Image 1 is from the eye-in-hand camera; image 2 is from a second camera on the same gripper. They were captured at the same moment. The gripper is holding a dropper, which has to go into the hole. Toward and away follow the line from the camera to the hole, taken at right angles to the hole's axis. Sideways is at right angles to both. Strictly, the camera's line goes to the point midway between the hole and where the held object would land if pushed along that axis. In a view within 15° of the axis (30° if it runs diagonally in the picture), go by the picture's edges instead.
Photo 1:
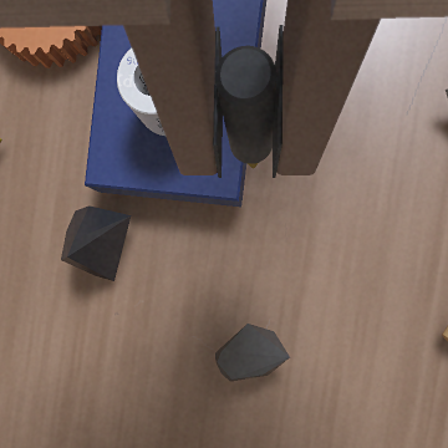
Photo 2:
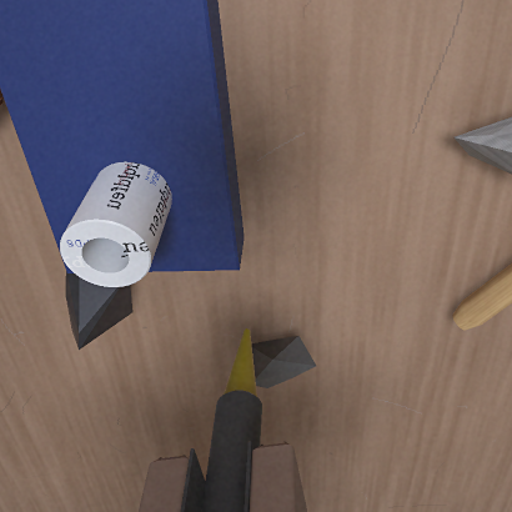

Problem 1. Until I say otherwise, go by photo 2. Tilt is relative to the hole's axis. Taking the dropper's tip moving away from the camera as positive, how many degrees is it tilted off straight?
3°

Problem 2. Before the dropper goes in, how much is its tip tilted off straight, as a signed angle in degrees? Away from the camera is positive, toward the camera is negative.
+3°

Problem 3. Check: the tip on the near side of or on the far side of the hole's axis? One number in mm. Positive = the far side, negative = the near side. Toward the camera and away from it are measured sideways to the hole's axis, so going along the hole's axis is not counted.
+11.8

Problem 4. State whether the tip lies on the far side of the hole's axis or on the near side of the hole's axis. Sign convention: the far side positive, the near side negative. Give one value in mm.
+11.8
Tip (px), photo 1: [253, 165]
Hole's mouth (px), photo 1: [152, 76]
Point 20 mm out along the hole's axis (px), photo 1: [134, 47]
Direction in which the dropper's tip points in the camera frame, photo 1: [0.12, 0.03, 0.99]
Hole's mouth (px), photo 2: [105, 255]
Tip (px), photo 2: [247, 330]
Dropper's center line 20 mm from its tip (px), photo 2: [240, 398]
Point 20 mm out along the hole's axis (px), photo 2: [76, 320]
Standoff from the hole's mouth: 3.4 mm
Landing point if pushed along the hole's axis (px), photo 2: [248, 320]
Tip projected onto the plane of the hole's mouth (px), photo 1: [253, 167]
